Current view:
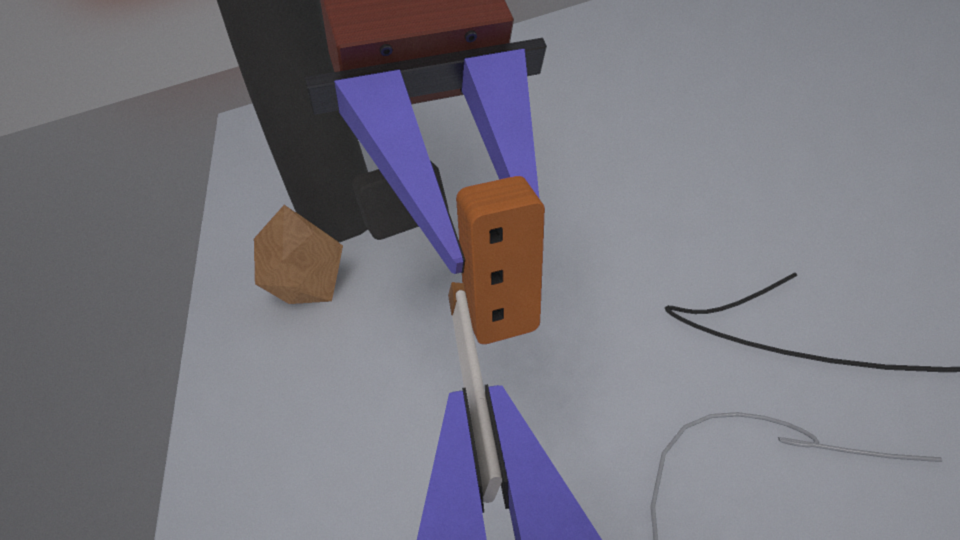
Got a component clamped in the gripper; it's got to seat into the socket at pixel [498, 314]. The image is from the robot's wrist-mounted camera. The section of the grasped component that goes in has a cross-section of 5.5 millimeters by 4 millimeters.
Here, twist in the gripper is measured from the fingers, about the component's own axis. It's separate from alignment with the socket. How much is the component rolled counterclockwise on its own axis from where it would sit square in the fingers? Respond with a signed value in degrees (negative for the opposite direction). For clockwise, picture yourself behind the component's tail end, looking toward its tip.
-17
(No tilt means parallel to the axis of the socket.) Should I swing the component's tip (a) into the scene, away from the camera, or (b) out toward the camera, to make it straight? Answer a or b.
b
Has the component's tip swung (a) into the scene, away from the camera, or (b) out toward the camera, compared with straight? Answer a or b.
a
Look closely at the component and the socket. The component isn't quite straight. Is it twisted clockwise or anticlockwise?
clockwise
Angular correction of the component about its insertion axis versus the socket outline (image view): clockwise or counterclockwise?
counterclockwise
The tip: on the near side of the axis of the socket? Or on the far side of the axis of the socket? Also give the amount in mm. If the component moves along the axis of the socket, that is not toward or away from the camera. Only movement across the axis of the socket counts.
Near side, 32 mm
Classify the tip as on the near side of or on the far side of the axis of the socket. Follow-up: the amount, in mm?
Near side, 32 mm
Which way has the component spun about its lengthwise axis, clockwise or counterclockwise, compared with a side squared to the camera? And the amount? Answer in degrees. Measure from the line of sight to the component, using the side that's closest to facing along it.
Clockwise, 20 deg
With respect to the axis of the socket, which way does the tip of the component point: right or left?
Right
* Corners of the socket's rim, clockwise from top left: (491, 310), (503, 307), (504, 319), (492, 322)
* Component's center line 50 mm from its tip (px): (478, 416)
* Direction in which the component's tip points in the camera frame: [-0.14, -0.58, 0.80]
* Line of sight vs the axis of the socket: 48 deg
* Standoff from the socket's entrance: 12 mm
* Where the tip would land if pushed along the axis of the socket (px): (445, 265)
